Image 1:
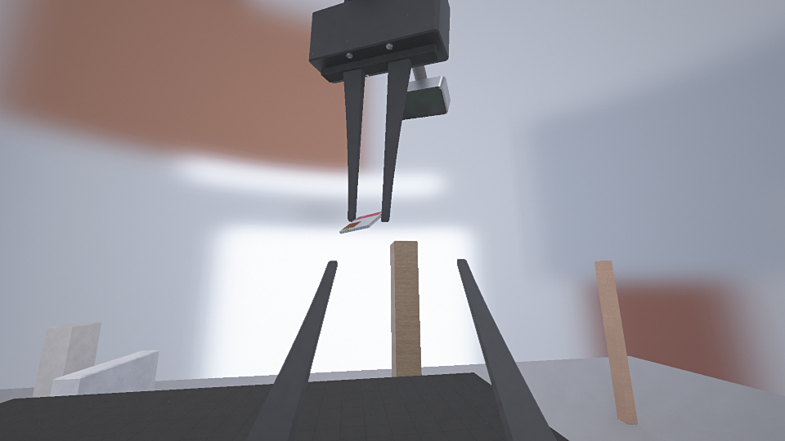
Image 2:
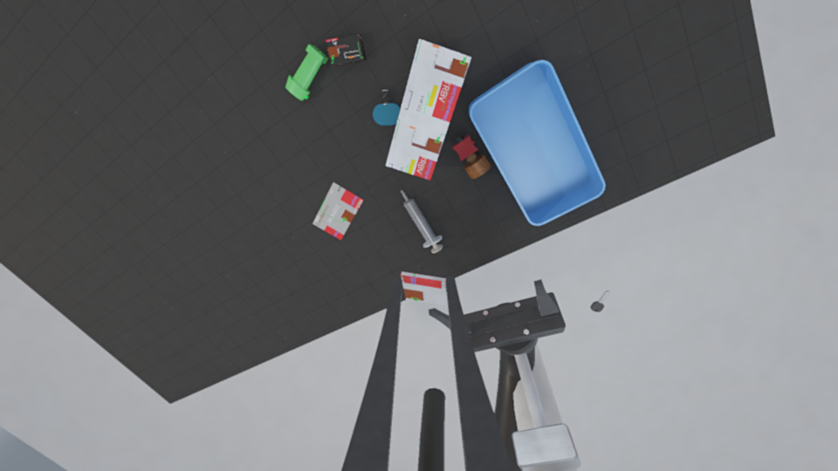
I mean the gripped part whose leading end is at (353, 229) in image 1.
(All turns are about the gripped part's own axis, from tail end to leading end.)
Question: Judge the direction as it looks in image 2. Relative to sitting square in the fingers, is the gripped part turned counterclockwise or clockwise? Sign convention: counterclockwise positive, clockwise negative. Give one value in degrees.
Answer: -12
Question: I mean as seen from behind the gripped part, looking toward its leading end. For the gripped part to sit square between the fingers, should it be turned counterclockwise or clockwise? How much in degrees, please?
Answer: 12 degrees counterclockwise
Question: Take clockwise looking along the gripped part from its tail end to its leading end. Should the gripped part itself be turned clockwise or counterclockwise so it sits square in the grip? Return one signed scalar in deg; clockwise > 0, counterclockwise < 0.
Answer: -12
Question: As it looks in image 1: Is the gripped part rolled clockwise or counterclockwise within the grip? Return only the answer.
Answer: Counterclockwise
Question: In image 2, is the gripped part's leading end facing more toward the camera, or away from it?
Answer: Away
